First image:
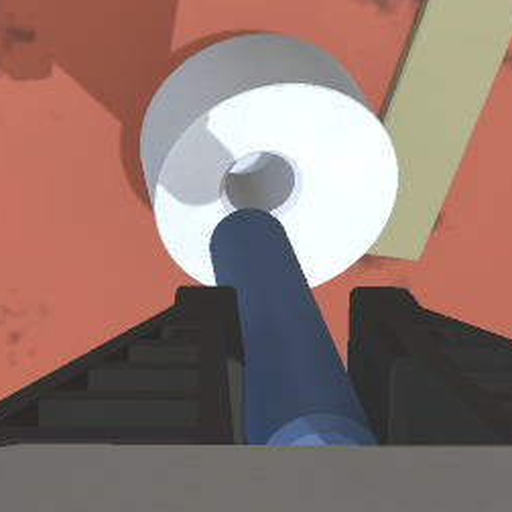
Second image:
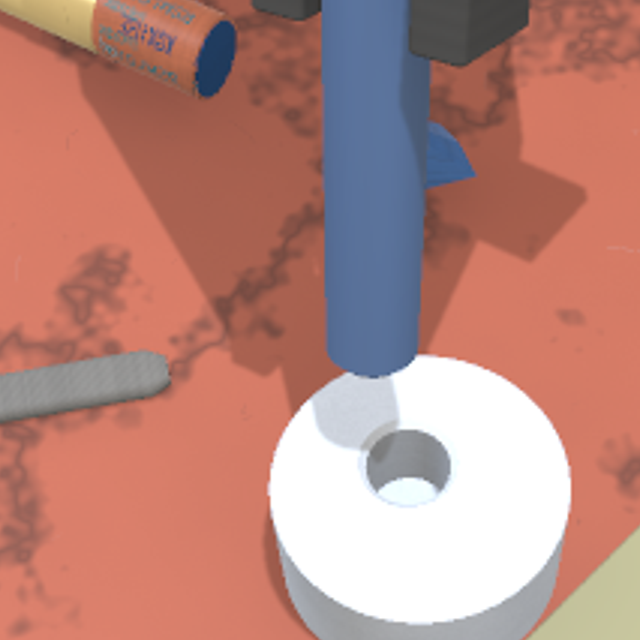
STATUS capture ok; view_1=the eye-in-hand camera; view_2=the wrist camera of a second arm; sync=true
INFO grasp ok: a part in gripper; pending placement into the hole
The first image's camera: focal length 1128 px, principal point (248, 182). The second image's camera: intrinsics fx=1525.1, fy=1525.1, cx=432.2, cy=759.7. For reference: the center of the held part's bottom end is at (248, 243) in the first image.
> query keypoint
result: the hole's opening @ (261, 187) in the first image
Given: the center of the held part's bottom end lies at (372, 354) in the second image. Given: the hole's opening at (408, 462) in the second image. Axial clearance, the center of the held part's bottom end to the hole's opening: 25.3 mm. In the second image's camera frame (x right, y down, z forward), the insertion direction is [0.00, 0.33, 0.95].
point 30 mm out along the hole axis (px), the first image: (293, 264)
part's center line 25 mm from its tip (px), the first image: (261, 286)
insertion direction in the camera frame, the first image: [-0.20, -0.51, 0.84]
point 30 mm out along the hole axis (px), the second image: (406, 370)
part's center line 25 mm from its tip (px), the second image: (374, 226)
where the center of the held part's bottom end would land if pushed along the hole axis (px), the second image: (376, 432)
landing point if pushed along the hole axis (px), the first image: (225, 179)
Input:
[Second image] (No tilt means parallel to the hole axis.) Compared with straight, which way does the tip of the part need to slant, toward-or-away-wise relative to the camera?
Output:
Away from the camera
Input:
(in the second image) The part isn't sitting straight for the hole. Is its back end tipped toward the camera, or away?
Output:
Away
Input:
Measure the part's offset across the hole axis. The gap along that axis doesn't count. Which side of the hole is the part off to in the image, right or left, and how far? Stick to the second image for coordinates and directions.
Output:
Left, 6 mm
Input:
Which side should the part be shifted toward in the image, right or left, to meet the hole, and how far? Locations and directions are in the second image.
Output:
Right, 6 mm
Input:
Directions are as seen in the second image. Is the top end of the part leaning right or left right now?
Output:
Right
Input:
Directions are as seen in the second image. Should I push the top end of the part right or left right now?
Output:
Left
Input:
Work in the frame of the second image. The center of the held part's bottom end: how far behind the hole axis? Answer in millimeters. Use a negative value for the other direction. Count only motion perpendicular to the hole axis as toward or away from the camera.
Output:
7
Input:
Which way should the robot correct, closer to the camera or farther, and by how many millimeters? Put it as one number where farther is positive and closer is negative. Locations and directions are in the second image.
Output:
-7 mm
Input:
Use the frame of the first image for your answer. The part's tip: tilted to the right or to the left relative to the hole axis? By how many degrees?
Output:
0.3° right
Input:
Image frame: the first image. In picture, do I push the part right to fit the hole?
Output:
Yes
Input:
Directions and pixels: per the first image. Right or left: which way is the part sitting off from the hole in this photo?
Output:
left
